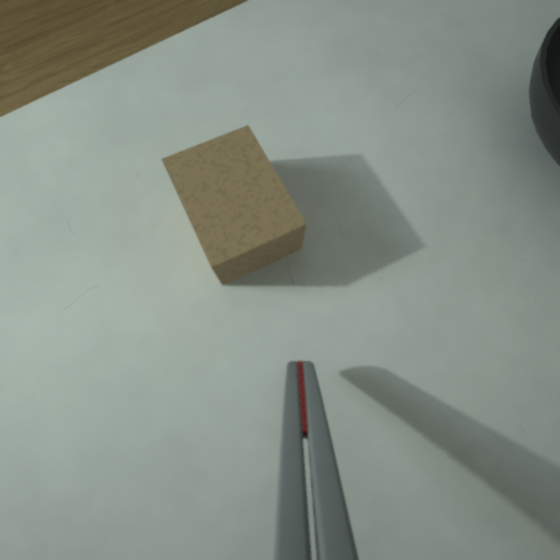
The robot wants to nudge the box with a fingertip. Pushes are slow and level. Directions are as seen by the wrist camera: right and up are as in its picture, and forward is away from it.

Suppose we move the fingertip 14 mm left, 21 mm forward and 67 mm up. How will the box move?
It slides, and turns counterclockwise by about 10° (seen from above).

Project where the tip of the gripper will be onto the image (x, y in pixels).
[270, 225]

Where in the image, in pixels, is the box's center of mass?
[235, 206]

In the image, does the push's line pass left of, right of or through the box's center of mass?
Right of it
